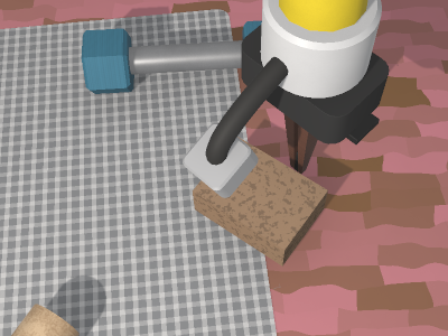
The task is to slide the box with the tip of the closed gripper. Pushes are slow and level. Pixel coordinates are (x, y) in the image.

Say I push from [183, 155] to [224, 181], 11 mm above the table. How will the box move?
It slides along with almost no turn.

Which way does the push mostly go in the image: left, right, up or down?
right
